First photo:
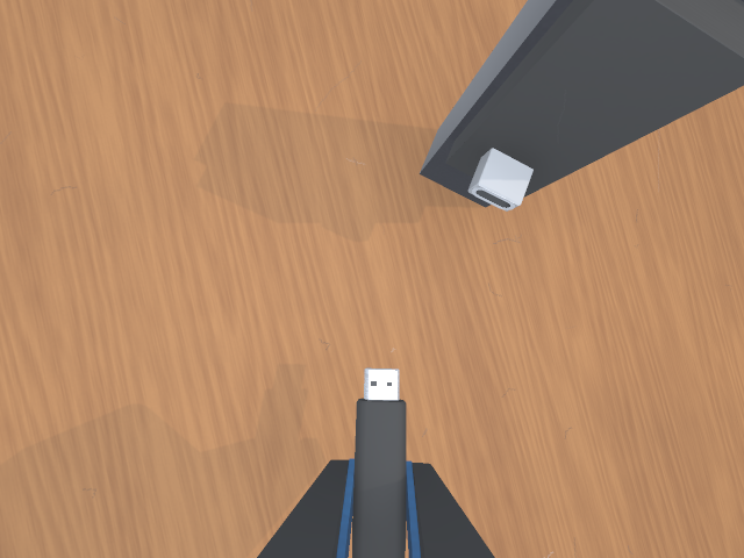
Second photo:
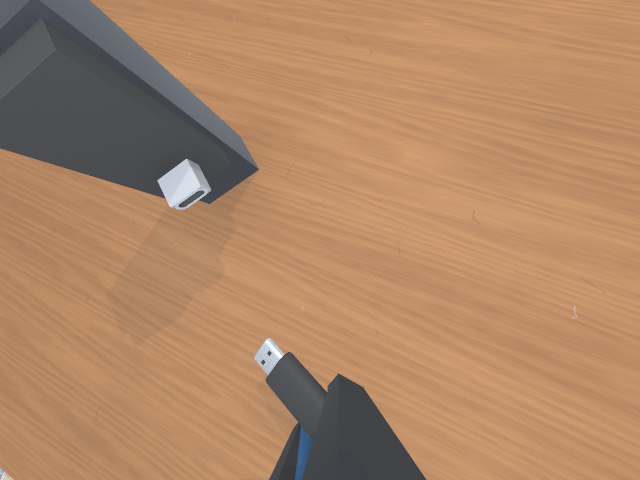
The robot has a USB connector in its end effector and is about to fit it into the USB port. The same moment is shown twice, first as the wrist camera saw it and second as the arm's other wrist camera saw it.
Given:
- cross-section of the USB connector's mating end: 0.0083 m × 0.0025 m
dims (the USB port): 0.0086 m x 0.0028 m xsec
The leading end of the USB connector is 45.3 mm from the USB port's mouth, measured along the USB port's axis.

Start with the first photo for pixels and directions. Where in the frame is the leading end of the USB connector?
(382, 368)
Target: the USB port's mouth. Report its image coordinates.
(493, 199)
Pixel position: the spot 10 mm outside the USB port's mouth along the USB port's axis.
(478, 238)
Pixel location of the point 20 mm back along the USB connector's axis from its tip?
(380, 461)
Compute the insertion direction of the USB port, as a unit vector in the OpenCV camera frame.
[0.39, -0.91, 0.13]
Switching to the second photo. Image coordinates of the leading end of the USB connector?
(261, 347)
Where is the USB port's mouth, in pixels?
(191, 199)
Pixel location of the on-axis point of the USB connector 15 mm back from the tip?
(297, 388)
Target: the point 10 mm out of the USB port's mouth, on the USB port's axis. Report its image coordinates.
(206, 228)
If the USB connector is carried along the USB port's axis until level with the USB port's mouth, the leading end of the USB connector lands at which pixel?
(197, 217)
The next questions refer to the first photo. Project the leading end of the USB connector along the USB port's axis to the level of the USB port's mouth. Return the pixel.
(449, 200)
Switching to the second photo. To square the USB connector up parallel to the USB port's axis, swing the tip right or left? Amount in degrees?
13° right
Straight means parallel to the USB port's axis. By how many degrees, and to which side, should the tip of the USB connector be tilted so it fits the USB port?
13° to the right
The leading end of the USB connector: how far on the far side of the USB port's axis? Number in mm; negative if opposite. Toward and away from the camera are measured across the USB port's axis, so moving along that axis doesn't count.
12
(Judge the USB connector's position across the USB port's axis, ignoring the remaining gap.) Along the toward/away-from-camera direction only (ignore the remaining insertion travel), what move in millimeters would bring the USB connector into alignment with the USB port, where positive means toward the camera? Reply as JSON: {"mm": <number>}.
{"mm": 12}
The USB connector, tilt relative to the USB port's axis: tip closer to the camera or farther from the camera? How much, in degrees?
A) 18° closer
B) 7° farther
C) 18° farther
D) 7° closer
C
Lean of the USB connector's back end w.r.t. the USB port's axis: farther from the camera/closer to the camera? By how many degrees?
18° closer
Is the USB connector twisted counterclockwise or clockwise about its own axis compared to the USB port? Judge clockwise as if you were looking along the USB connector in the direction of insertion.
Counterclockwise
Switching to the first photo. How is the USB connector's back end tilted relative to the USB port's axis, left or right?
Right
